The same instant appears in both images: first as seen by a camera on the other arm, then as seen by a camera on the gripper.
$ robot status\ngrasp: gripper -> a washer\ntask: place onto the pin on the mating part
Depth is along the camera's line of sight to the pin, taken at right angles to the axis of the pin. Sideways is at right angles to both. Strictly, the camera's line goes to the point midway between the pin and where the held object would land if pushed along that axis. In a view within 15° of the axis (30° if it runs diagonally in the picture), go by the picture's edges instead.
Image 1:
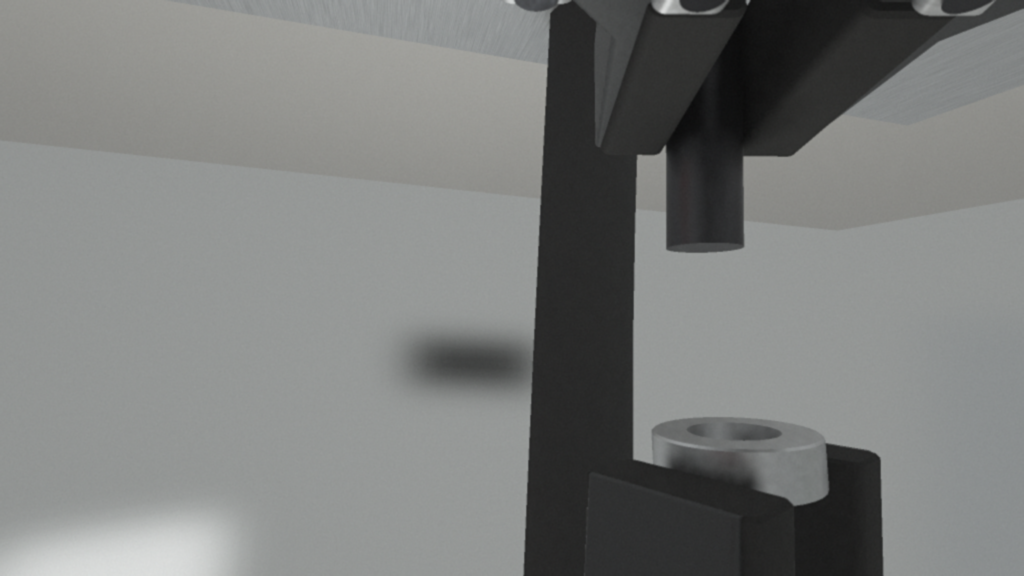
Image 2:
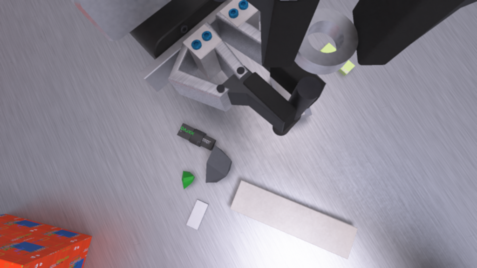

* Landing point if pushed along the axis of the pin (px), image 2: (302, 76)
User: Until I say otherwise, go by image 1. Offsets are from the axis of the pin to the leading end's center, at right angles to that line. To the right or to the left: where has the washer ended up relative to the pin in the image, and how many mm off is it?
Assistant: To the right, 3.7 mm
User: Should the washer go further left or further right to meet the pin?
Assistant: left
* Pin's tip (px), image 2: (309, 87)
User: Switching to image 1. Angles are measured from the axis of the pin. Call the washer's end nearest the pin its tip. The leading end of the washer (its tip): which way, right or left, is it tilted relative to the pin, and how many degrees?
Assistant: Left, 2.8°
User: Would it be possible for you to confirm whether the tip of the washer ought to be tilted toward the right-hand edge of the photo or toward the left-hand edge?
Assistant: It ought to be tilted toward the right-hand edge.
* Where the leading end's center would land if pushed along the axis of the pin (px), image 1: (731, 242)
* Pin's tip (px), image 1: (704, 248)
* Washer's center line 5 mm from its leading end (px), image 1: (735, 467)
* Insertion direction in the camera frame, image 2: [0.03, 0.18, 0.98]
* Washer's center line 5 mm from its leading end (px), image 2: (324, 39)
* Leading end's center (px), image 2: (319, 47)
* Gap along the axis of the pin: 26.1 mm
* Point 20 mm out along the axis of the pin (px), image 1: (704, 380)
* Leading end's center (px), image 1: (732, 430)
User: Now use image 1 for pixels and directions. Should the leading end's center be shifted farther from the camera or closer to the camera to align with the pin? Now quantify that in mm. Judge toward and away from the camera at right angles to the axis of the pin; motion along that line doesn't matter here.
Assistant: 5.0 mm farther
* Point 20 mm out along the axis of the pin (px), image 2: (322, 68)
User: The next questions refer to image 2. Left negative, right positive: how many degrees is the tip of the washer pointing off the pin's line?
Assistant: -1.8°
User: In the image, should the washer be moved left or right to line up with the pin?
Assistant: Right
